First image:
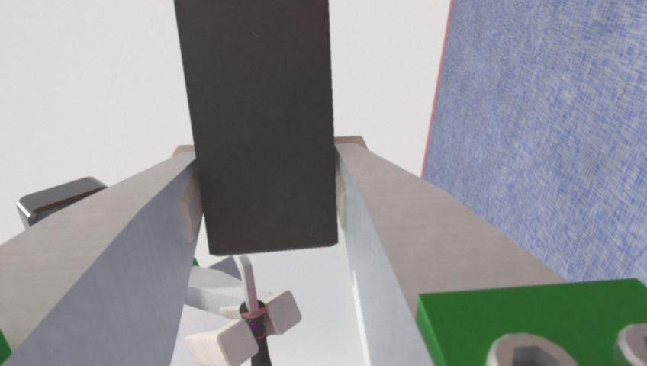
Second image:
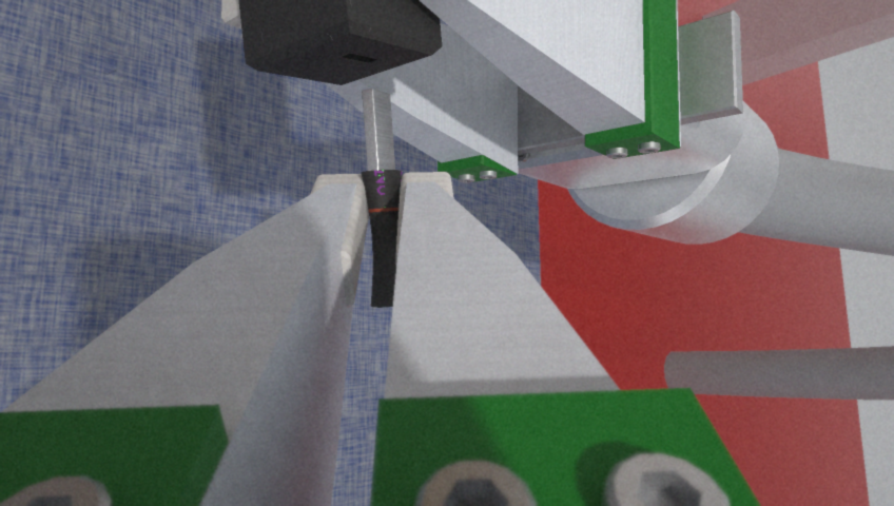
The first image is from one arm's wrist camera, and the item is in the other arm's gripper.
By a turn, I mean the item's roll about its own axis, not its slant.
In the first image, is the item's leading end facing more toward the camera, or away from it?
Toward

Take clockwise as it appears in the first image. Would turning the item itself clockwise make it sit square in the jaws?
No
